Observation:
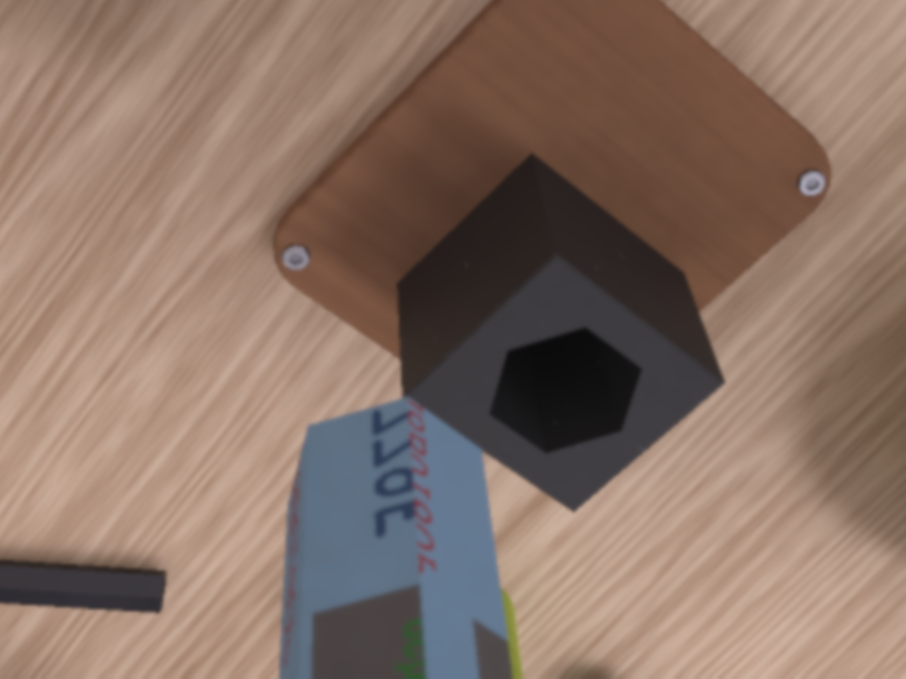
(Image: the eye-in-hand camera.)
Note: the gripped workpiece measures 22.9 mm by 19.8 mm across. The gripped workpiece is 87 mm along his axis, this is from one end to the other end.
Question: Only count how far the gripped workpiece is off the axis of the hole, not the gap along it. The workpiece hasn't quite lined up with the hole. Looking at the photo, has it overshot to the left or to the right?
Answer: It has overshot to the left.
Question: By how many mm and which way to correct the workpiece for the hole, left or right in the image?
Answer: 24.4 mm right
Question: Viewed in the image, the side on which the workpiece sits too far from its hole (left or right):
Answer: Left
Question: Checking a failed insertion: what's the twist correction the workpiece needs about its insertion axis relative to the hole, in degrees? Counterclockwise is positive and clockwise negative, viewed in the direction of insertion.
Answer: 1.6°
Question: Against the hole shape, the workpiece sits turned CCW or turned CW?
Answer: CW
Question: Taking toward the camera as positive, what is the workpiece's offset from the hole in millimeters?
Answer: 26.5 mm
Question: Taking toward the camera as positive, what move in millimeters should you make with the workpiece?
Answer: -26.5 mm
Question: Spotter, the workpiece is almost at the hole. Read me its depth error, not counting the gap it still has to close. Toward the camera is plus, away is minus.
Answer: +26.5 mm
